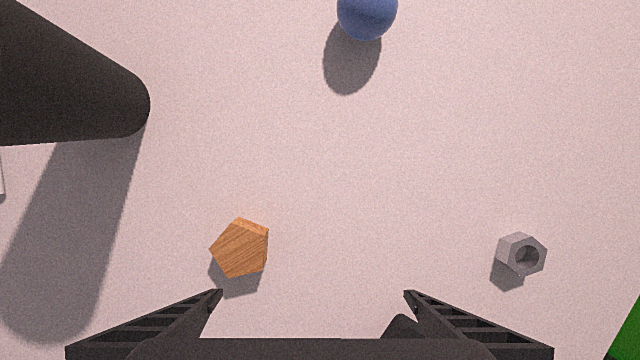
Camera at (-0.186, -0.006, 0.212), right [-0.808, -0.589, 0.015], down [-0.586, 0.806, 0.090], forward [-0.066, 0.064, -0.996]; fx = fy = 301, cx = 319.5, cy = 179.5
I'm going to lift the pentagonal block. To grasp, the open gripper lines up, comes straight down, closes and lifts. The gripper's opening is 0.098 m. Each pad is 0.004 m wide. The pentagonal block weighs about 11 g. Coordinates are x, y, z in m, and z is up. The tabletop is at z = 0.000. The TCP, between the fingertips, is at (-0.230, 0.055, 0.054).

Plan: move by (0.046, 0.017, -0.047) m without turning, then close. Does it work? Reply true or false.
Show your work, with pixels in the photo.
Open fingertips: (175, 242) and (316, 243)
Their height above the table: 0.007 m
Way in: clear.
The fingers overlap it by 0.012 m from their tips.
Width at the pads: 0.035 m
Once gripped, the pads press on it head-on.
Weight: about 11 g
Center of mass: (242, 246), 0.004 m horizontally from the middle of where it's gripped
The pads can hold that.
Answer: true
